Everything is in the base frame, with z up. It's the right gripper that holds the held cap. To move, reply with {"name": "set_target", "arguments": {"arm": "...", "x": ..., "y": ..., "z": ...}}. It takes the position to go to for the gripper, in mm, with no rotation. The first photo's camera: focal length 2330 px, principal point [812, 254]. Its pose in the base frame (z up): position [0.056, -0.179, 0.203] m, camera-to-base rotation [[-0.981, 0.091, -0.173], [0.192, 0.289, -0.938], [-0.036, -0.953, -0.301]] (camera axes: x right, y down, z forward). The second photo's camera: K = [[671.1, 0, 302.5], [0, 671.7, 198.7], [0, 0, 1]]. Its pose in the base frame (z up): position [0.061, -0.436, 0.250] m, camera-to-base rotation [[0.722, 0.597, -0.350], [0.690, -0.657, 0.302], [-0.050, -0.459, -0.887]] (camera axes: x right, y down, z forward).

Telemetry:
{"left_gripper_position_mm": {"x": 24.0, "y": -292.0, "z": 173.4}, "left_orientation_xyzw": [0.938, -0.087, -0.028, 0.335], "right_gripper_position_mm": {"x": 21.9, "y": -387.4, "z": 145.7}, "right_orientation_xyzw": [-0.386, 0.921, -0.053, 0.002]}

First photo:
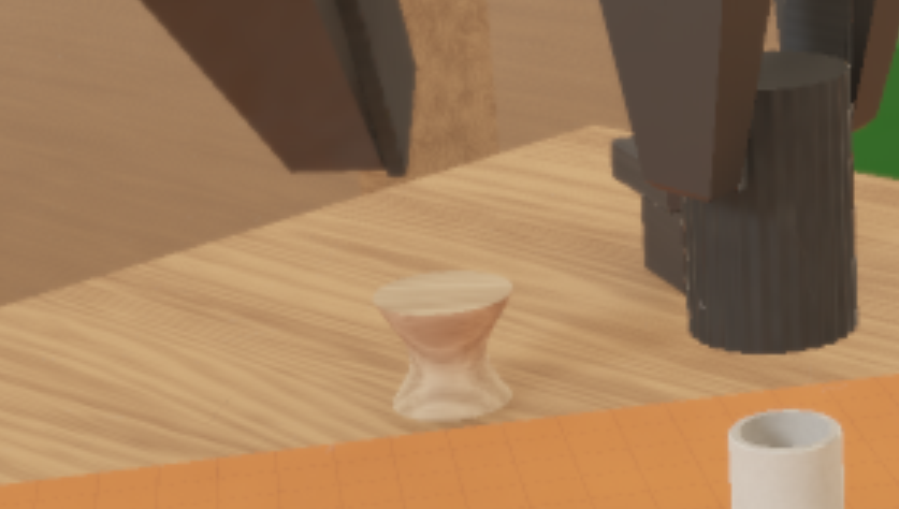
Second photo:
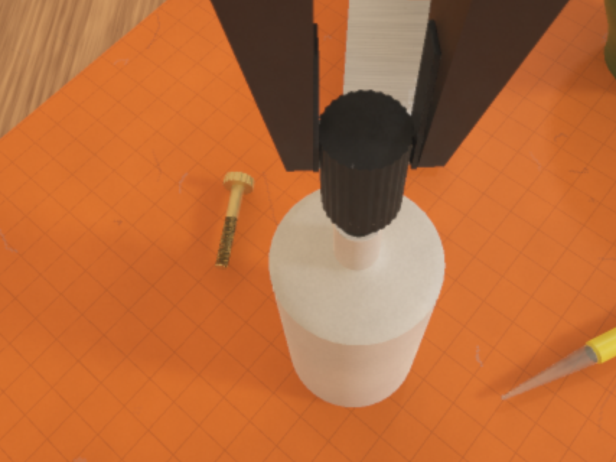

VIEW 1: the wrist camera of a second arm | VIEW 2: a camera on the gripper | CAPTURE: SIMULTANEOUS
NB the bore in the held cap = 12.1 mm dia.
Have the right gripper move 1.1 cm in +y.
{"name": "set_target", "arguments": {"arm": "right", "x": 21.9, "y": -376.4, "z": 145.7}}
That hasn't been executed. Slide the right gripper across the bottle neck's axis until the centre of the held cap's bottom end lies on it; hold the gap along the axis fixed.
{"name": "set_target", "arguments": {"arm": "right", "x": 21.2, "y": -387.2, "z": 145.7}}
